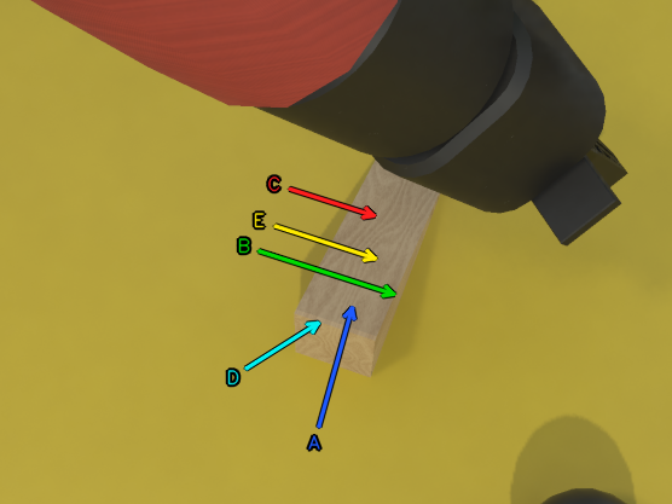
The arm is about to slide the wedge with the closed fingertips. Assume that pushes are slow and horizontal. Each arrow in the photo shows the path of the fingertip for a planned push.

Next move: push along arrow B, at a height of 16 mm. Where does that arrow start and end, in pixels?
From [259, 251] to [393, 294]

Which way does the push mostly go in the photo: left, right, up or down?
right

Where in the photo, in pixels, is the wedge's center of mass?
[363, 277]

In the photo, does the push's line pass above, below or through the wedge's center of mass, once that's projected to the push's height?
Below it

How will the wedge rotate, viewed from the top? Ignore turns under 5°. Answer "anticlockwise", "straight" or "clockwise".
anticlockwise
